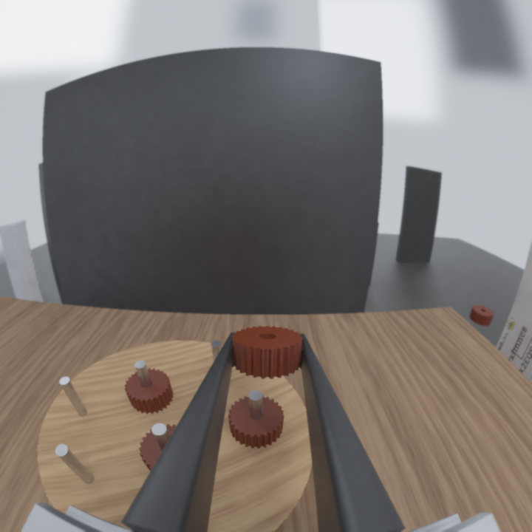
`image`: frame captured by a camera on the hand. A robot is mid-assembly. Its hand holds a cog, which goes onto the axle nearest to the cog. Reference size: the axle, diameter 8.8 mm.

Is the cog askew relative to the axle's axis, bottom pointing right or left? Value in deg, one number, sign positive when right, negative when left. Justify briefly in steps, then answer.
Bottom at (267, 362)
10 mm back along its center line: (267, 346)
If it were straight, that would be at (267, 349)
The difference has a component of 0.1 px right
At about 1.85 px/mm, that's 0.1 / 1.85 = 0.1 mm
Its upper end leans asin(0.1 / 10) = 1° that way, so its bottom points left
So: -1
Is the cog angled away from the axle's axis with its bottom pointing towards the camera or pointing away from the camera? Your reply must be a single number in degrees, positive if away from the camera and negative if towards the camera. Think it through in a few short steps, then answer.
If it were straight, the cog would be seen about 49° from end-on
It's seen about 64° from end-on
Its upper end leans 64 - 49 = 15° away from the camera, so its bottom points towards the camera
So: -15
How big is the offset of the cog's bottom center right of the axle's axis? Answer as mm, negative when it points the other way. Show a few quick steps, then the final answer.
Bottom at (267, 362), axle at (255, 395)
Gap along the axis ≈ 28.6 mm
Pushed straight on, it lands at (266, 396)
Its miss has a component of 10.6 px right
Scale that way ≈ 1.61 px/mm
Offset = 10.6 / 1.61 = 6.6 mm
So: +6.6
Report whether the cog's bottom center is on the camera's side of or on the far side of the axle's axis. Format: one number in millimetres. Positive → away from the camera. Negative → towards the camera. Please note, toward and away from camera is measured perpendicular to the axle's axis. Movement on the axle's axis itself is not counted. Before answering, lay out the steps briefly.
Bottom at (267, 362), axle at (255, 395)
Gap along the axis ≈ 28.6 mm
Pushed straight on, it lands at (266, 396)
Its miss has a component of 0.7 px towards the camera
Scale that way ≈ 1.16 px/mm
Offset = 0.7 / 1.16 = 0.6 mm
So: -0.6
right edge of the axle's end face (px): (262, 395)
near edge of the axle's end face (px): (255, 400)
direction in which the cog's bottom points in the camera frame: [-0.02, 1.00, 0.08]
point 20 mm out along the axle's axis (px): (255, 373)
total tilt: 16 deg
